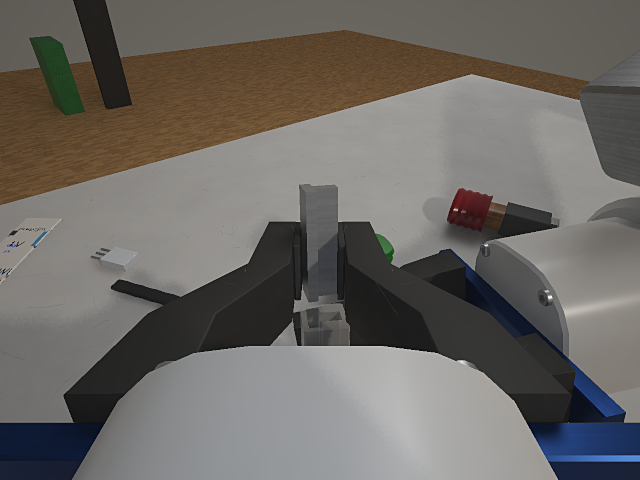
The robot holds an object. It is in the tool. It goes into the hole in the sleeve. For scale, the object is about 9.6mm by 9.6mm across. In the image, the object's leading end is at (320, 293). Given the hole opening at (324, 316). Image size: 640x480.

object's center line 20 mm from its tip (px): (319, 231)
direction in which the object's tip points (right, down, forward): [0.01, 0.94, 0.35]
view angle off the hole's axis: 55.9°
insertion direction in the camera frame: [0.01, 0.92, 0.39]
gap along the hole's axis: 11.5 mm
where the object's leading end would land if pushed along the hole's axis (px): (321, 324)
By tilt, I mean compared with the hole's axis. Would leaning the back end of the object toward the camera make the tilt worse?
No
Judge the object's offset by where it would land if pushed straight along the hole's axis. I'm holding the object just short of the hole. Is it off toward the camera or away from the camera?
It's off toward the camera.
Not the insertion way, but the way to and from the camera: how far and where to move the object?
4.4 mm farther from the camera
